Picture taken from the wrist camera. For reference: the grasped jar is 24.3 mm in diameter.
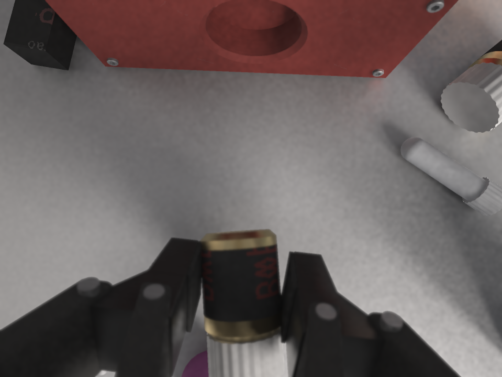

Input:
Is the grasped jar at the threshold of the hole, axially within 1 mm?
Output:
No
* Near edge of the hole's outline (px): [255, 3]
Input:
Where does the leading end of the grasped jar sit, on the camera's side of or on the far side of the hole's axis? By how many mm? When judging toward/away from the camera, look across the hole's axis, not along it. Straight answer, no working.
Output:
Far side, 0.8 mm
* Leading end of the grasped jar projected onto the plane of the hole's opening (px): [246, 37]
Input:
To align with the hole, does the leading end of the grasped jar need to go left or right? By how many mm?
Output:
Right, 2.4 mm
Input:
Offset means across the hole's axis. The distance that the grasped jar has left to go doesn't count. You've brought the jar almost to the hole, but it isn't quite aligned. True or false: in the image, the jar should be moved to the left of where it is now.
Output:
False
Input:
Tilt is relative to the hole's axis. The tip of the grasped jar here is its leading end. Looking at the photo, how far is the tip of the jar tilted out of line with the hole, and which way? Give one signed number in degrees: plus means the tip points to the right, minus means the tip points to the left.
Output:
-6°
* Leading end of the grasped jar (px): [238, 231]
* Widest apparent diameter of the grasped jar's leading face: 64 px
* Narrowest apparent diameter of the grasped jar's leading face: 2 px
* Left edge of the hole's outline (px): [205, 33]
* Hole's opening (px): [253, 36]
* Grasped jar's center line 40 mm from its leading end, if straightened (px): [232, 363]
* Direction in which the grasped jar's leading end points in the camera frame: [-0.07, -0.99, 0.11]
